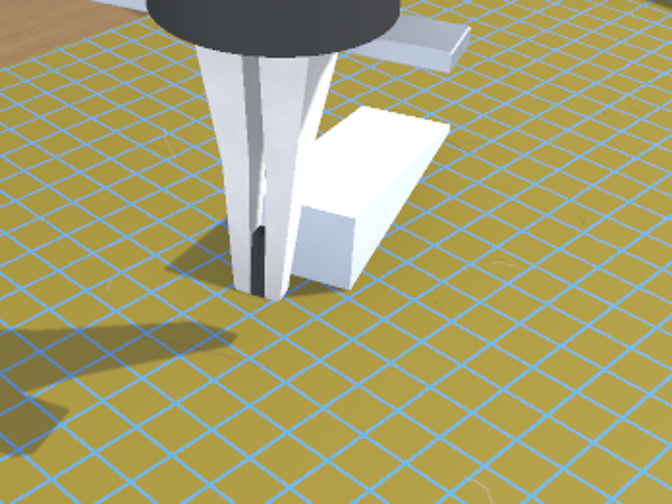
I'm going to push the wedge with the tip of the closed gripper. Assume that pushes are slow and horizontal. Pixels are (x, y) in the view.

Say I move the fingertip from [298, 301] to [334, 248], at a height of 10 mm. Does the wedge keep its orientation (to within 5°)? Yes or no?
Yes
